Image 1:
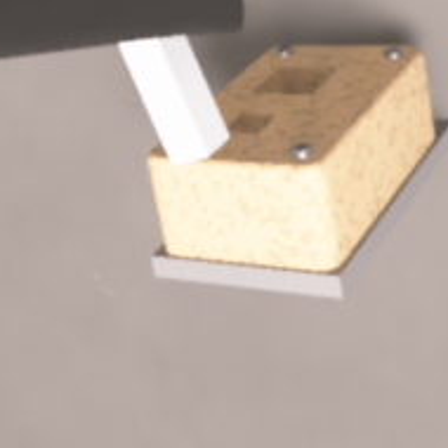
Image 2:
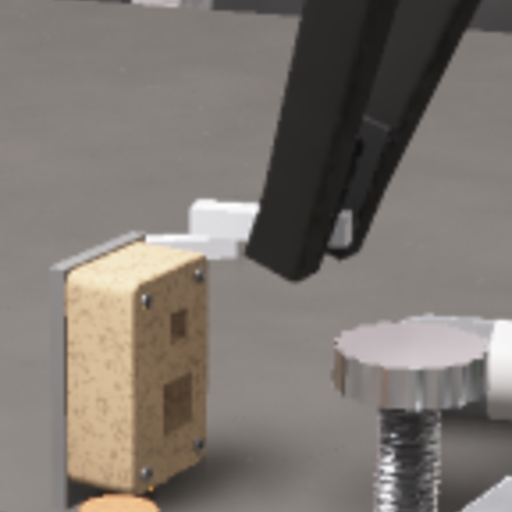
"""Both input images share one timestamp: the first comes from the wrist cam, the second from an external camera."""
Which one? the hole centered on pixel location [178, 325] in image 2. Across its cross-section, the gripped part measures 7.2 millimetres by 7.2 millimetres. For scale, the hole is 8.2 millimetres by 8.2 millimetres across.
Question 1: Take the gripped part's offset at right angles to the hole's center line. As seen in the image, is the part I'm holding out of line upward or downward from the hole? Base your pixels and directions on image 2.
upward

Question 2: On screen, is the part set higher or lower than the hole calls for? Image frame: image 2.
higher

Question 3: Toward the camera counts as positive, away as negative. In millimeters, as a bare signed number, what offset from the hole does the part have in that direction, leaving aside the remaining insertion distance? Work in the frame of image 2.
20.2

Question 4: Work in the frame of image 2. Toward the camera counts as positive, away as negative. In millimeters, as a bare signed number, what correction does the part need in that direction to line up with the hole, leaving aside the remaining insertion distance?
-20.2

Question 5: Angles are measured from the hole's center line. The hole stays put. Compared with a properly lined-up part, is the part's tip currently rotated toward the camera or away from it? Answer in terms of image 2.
The tip is rotated 13.9° toward the camera.

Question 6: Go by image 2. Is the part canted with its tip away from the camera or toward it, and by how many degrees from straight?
Tip toward the camera, 13.9°

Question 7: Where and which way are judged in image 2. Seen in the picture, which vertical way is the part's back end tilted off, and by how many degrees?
Up, 5.2°

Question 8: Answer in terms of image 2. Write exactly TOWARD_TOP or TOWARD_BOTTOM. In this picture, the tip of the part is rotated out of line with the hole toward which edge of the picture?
TOWARD_BOTTOM

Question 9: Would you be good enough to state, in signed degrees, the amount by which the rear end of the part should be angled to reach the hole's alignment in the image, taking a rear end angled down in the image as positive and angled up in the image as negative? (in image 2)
+5.2°
